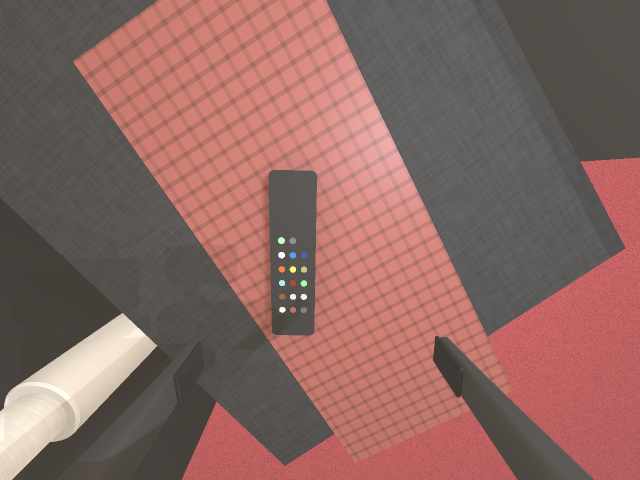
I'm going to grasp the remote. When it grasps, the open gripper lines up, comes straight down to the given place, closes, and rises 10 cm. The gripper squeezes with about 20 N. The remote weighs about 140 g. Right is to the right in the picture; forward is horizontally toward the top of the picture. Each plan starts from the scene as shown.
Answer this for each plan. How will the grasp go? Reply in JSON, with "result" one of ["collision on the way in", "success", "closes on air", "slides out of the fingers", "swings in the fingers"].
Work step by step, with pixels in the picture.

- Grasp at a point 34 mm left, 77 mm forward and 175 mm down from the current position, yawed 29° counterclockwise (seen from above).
Open fingertips: (242, 199) and (326, 149)
Their height above the table: 14 mm
Way in: clear.
The fingers overlap it by 5 mm from their tips.
They meet a corner or a slope.
That's too steep for friction to hold.
Answer: {"result": "slides out of the fingers"}

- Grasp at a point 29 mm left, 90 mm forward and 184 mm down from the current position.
Open fingertips: (240, 163) and (336, 161)
Their height above the table: 5 mm
Way in: clear.
Between the pads: nothing. They close 2 mm to the side of it.
Answer: {"result": "closes on air"}

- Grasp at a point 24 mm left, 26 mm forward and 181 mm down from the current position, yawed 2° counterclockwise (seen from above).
Open fingertips: (249, 225) and (341, 221)
Their height above the table: 8 mm
Way in: clear.
The fingers overlap it by 11 mm from their tips.
Width at the pads: 49 mm
Once gripped, the pads press on it about 5° from head-on.
Weight: about 140 g
Center of mass: (293, 256), 36 mm horizontally from the middle of where it's gripped
The pads can hold that.
Answer: {"result": "success"}

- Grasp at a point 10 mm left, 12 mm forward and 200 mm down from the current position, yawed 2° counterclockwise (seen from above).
Open fingertips: (265, 234) and (351, 230)
Their height above the table: -10 mm
Way in: a finger hits the table at (352, 226).
Answer: {"result": "collision on the way in"}

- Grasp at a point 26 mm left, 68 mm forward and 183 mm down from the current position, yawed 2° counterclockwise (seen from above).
Open fingertips: (245, 186) and (339, 181)
Their height above the table: 6 mm
Way in: clear.
The fingers overlap it by 14 mm from their tips.
Width at the pads: 48 mm
Once gripped, the pads press on it head-on.
Weight: about 140 g
Center of mass: (293, 256), 79 mm horizontally from the middle of where it's gripped
The pads can hold that.
Answer: {"result": "success"}

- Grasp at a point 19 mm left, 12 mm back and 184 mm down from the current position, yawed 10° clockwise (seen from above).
Open fingertips: (256, 250) and (343, 263)
Their height above the table: 6 mm
Way in: clear.
The fingers overlap it by 14 mm from their tips.
Width at the pads: 50 mm
Once gripped, the pads press on it about 5° from head-on.
Weight: about 140 g
Center of mass: (293, 256), 0 mm horizontally from the middle of where it's gripped
The pads can hold that.
Answer: {"result": "success"}

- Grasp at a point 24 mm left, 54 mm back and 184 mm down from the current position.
Open fingertips: (253, 291) and (339, 290)
Their height above the table: 5 mm
Way in: clear.
The fingers overlap it by 15 mm from their tips.
Width at the pads: 48 mm
Once gripped, the pads press on it head-on.
Weight: about 140 g
Center of mass: (293, 256), 44 mm horizontally from the middle of where it's gripped
The pads can hold that.
Answer: {"result": "success"}

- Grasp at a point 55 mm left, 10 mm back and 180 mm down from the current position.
Open fingertips: (222, 257) and (312, 255)
Their height above the table: 9 mm
Way in: a finger hits the remote at (312, 262).
Answer: {"result": "collision on the way in"}
